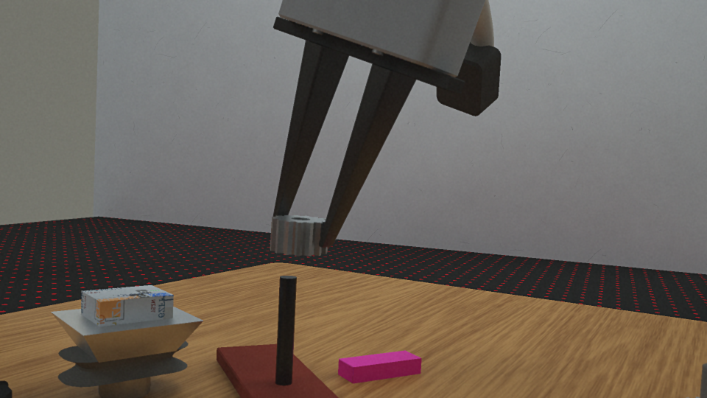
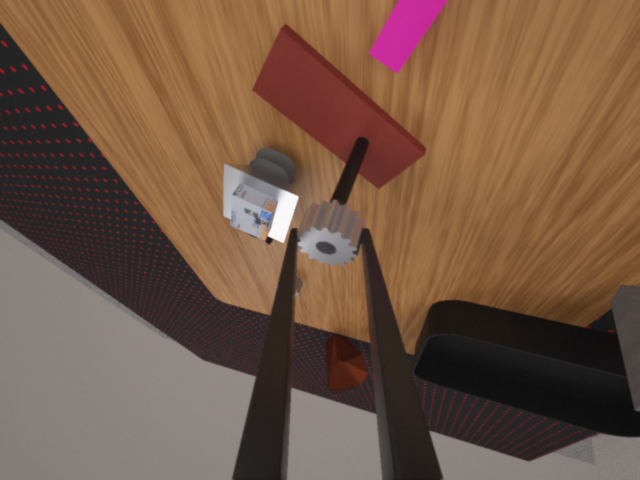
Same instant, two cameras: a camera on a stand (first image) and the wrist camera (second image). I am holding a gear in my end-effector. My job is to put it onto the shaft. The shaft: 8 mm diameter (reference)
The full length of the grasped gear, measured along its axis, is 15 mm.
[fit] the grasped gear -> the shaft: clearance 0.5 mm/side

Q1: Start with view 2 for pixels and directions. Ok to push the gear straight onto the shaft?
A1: Not yet. Swing the gear's rear end 2 degrees to the left, pivoting on its leading end. Move the gear 1.8 mm to the left and 4.1 mm away from the viewer. Then guide it straight on.

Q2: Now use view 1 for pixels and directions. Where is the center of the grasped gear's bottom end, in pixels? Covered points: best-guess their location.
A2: (298, 250)

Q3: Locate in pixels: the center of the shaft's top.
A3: (288, 276)

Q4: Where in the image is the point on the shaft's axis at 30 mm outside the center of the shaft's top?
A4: (291, 213)

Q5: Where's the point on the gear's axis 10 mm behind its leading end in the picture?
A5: (300, 229)

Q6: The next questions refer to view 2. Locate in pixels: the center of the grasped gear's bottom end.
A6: (335, 221)

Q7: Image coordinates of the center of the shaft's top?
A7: (336, 205)

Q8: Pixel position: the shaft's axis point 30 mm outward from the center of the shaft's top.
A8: (317, 255)

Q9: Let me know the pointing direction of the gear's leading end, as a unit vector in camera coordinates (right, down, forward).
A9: [0.28, -0.79, 0.54]

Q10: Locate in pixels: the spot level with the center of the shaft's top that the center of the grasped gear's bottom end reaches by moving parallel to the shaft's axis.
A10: (342, 201)

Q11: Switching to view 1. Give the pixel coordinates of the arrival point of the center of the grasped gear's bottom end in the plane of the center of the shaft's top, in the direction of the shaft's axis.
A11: (297, 276)
